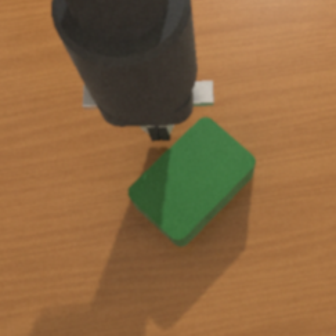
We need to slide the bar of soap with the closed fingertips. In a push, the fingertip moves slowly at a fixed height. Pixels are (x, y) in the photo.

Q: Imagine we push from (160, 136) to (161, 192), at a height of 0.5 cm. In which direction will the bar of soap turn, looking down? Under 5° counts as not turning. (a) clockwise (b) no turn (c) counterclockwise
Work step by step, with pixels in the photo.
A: In the photo, it goes mostly down.
The center of mass is at (193, 182).
The push's line passes left of the center of mass.
Pushing down, left of the center of mass, turns it counterclockwise.
Answer: c
